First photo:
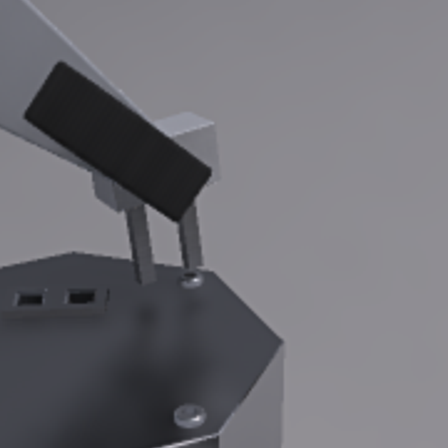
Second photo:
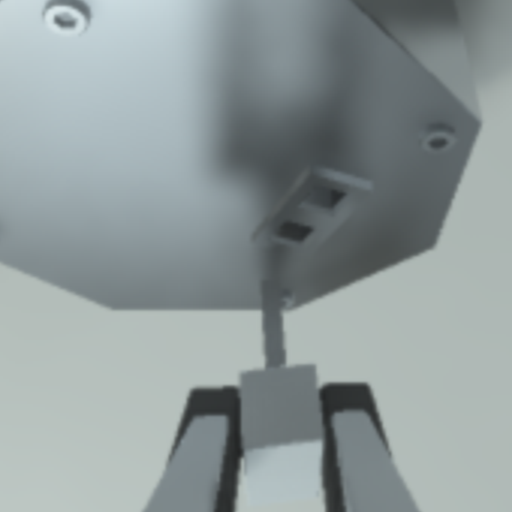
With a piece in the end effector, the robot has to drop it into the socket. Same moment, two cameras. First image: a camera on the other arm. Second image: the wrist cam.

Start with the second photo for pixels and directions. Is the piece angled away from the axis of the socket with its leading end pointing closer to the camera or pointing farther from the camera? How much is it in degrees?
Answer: 4° farther

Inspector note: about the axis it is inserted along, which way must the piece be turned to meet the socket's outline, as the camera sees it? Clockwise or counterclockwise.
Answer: clockwise

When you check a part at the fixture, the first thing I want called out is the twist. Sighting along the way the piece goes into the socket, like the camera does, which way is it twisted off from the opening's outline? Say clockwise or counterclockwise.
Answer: counterclockwise

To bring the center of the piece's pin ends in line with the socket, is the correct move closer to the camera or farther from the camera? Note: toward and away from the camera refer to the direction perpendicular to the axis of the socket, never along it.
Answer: Closer

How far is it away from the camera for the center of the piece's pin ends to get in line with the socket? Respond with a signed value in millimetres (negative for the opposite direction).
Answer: -26.0

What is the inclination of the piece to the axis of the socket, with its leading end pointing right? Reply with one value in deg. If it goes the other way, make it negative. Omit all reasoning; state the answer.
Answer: -5

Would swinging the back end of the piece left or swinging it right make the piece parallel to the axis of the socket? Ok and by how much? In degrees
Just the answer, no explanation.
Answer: 5° left

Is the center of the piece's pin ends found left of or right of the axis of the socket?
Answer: Left

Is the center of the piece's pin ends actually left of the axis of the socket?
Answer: Yes
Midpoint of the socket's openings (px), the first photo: [55, 296]
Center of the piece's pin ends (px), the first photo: [169, 273]
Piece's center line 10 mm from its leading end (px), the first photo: [164, 232]
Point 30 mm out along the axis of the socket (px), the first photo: [42, 172]
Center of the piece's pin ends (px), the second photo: [270, 301]
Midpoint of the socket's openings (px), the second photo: [309, 218]
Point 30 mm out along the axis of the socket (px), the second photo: [314, 386]
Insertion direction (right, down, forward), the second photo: [-0.05, -0.72, 0.69]
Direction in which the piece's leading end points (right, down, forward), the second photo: [-0.14, -0.67, 0.73]
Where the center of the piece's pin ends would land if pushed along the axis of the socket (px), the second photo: [270, 290]
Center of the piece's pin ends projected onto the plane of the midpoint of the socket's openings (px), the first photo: [170, 283]
